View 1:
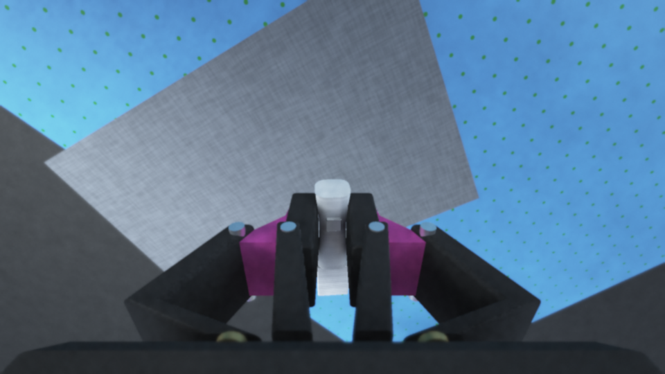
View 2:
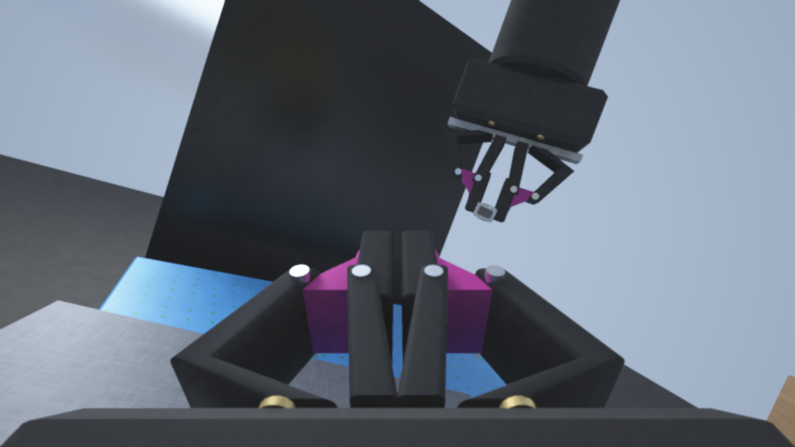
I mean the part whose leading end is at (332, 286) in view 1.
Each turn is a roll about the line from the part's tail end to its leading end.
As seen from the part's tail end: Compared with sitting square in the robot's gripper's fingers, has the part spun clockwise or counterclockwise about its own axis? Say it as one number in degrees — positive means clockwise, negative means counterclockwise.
-4
